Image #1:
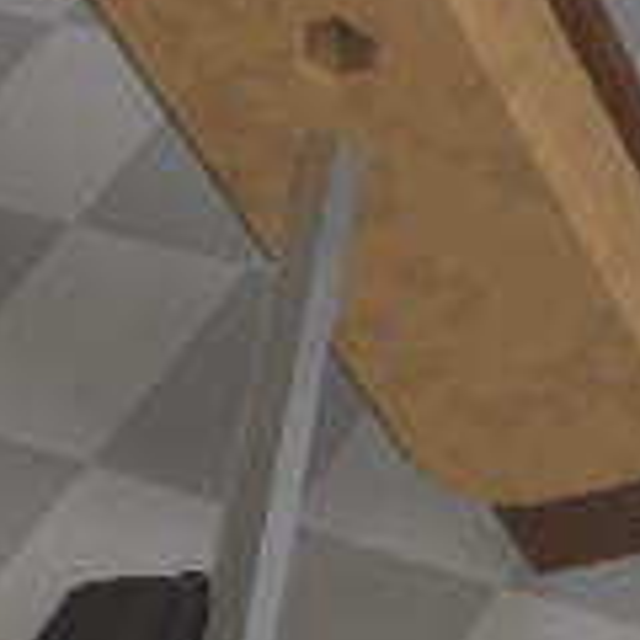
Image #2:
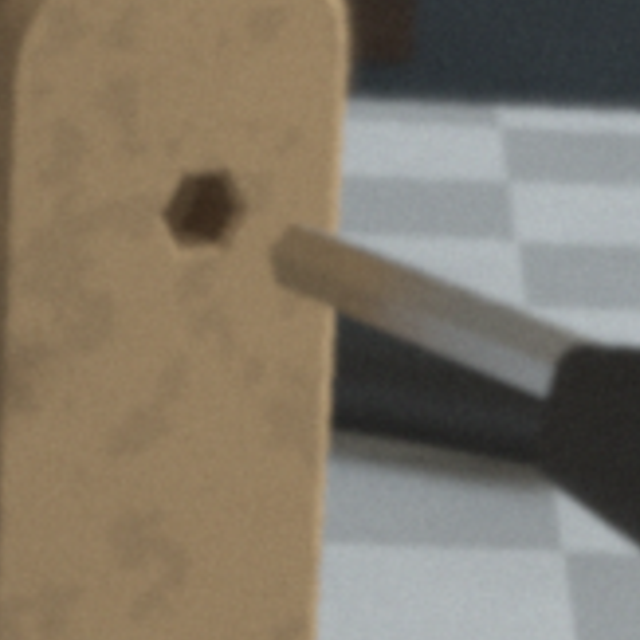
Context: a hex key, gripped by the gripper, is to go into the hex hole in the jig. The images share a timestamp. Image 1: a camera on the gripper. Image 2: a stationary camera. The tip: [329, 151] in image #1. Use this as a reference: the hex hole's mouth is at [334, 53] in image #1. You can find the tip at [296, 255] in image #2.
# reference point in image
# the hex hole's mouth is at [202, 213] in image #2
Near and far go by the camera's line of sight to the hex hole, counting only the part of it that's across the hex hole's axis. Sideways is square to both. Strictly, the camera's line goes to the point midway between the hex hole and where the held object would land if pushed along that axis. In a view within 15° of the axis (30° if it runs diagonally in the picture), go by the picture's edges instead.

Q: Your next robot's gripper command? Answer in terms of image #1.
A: Swing the hex key's tail end 2° to the far side, pivoting on its tip. Twist it 17° counterclockwise, as seen from its tail end. Move the hex key 0.9 mm left. Then push it straight in.
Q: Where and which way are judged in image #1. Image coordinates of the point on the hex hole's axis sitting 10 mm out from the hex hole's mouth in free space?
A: [313, 158]
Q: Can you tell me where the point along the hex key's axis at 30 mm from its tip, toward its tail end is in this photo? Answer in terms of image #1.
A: [262, 499]
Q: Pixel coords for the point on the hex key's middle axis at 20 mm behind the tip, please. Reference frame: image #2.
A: [489, 334]
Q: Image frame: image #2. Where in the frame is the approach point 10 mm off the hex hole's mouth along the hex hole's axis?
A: [287, 255]
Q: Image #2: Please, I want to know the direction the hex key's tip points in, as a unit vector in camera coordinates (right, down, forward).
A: [-0.63, -0.17, 0.76]
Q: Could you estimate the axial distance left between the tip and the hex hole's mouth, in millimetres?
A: 9.4 mm
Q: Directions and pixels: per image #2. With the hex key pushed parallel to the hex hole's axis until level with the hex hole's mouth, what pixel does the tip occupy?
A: [215, 216]
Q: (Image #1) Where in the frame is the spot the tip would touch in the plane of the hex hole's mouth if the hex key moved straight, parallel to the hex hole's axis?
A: [348, 53]
